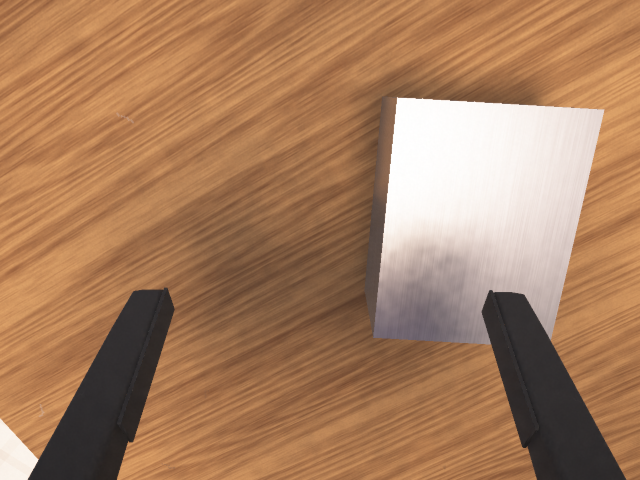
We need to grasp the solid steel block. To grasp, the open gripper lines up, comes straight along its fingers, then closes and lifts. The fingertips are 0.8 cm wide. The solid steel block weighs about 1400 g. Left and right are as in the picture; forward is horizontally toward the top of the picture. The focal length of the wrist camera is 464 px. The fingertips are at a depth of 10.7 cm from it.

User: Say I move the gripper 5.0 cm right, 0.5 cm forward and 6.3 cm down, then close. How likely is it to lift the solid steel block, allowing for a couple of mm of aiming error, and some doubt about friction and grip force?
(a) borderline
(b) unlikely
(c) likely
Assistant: c

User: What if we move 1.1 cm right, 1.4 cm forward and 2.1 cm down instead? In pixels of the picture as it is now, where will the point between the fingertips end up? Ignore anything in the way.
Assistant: (368, 217)

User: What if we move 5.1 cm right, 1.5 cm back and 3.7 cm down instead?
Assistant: (491, 293)

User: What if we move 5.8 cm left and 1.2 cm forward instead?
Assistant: (69, 246)

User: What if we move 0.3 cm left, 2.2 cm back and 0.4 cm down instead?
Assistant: (316, 372)

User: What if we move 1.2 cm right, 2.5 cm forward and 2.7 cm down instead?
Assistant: (373, 170)

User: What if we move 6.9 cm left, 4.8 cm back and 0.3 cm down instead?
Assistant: (69, 453)

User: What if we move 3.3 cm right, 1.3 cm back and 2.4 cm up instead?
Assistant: (501, 419)
